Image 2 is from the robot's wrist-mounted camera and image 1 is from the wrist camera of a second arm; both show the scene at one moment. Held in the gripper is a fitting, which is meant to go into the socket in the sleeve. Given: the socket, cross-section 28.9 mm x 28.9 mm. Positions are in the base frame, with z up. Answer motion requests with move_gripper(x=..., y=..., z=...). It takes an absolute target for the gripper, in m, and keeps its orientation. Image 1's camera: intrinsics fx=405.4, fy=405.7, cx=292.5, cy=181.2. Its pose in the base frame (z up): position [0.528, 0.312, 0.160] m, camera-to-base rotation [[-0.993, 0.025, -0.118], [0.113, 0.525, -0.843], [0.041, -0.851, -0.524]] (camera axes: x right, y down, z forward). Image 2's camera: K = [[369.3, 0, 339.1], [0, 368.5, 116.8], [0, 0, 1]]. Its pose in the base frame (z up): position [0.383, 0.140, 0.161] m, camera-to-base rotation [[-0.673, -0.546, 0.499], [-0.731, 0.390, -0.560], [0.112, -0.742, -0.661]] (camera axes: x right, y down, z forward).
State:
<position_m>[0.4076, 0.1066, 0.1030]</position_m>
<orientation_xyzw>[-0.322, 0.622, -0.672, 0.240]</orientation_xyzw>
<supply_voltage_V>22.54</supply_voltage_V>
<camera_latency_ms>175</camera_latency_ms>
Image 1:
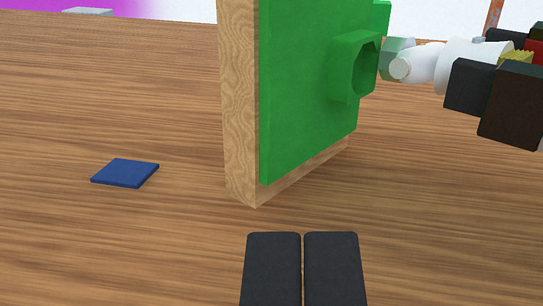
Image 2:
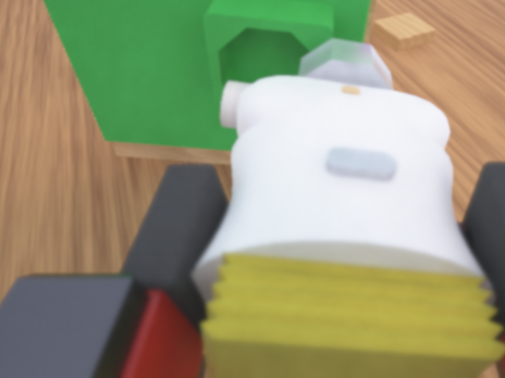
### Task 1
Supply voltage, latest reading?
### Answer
22.54 V
